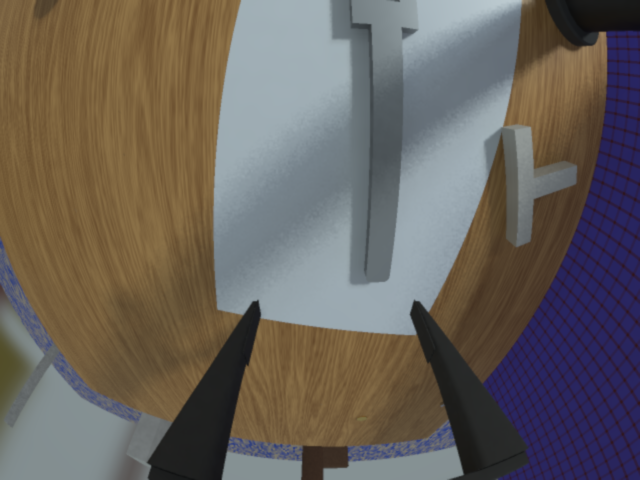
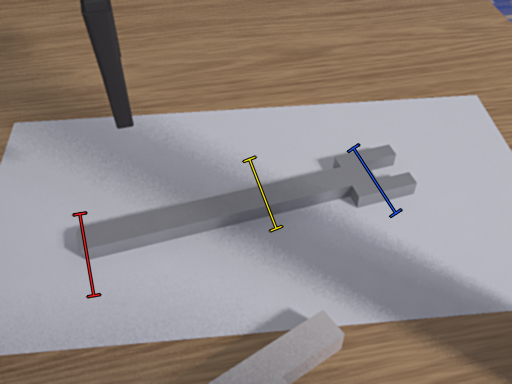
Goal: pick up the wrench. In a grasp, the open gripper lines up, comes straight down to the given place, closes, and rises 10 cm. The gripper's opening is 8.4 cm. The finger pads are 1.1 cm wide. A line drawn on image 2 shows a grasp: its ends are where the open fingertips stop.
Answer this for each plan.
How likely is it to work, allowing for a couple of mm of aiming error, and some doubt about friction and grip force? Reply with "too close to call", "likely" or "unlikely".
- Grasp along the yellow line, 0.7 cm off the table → likely
